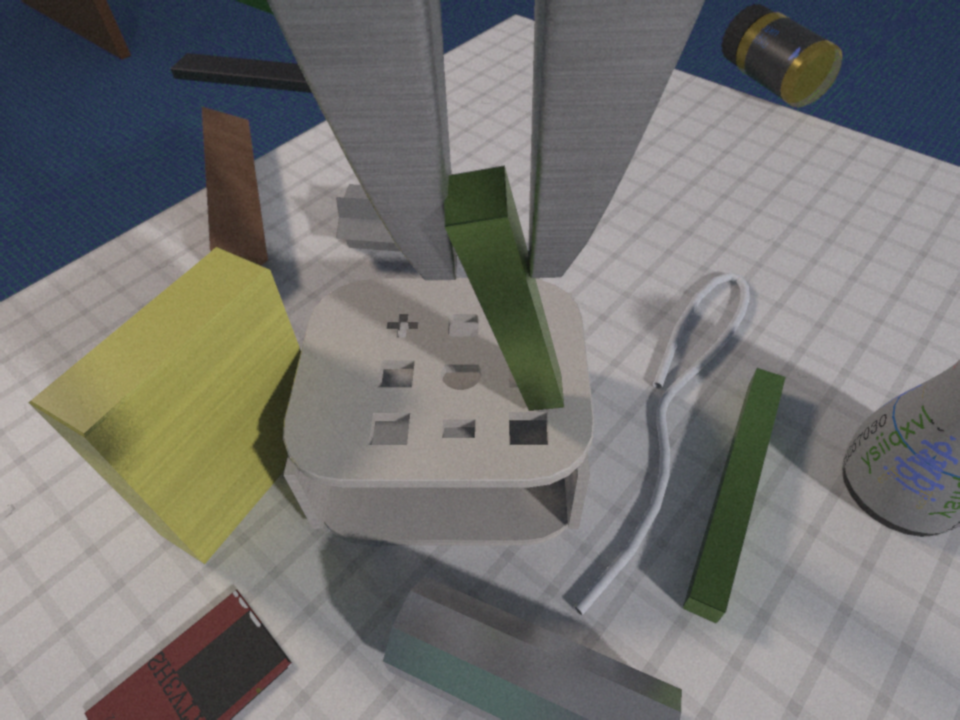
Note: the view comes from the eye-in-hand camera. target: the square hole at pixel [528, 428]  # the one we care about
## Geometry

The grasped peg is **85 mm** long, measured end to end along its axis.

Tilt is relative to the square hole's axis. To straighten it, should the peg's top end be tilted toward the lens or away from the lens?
Away from the lens, 17 degrees.
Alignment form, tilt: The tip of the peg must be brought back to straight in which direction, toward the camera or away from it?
The tip must be brought back 17° toward the camera.
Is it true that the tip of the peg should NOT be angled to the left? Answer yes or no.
no
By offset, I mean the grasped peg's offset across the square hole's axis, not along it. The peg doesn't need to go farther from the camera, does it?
No, it doesn't.
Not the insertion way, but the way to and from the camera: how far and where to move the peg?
9 mm closer to the camera
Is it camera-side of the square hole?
No.
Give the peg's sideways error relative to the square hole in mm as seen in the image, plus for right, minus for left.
+4 mm
